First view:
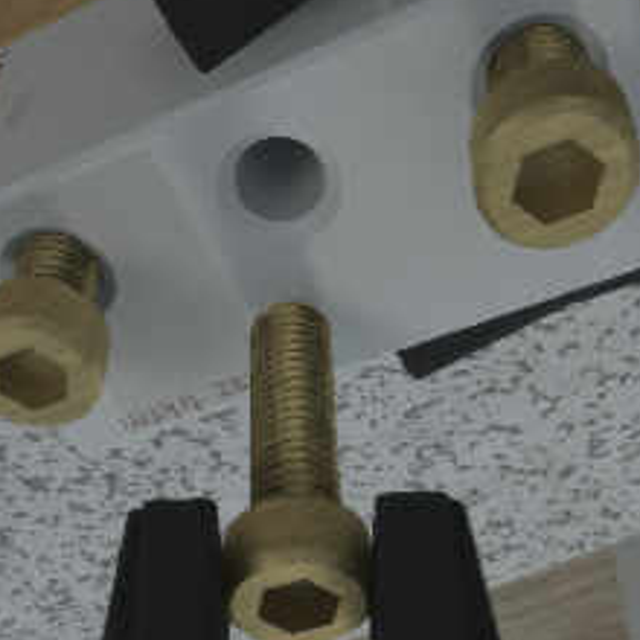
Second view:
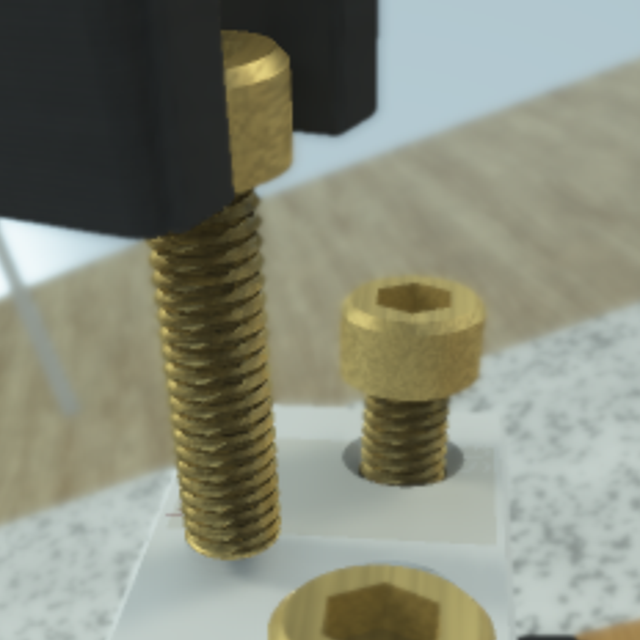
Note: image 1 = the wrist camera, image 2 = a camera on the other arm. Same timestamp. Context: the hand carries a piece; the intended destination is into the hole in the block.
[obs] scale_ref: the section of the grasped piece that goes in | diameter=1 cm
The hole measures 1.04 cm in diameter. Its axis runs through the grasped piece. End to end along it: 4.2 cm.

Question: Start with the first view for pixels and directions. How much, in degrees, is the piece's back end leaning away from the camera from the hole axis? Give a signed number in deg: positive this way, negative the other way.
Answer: 0.9
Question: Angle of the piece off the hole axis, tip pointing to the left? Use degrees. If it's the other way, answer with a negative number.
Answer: 3.0
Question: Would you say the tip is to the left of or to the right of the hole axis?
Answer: Right
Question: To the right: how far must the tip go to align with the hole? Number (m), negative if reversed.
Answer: -0.0023
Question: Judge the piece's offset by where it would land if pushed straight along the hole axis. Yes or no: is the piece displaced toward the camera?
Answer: No
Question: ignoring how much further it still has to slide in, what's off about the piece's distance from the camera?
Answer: it's too far
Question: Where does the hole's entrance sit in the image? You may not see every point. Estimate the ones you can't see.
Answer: (279, 189)
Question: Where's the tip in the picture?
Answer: (290, 332)
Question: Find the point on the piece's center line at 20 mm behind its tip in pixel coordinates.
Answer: (294, 448)
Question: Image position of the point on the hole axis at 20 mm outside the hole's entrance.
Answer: (271, 300)
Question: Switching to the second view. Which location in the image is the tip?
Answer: (233, 534)
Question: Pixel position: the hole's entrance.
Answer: (389, 599)
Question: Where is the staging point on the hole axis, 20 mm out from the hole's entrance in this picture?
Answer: (402, 404)
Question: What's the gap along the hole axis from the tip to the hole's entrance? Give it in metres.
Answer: 0.0026 m
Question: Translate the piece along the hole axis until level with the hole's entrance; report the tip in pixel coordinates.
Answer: (234, 557)
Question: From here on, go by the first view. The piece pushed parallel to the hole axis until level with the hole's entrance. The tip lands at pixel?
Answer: (291, 318)
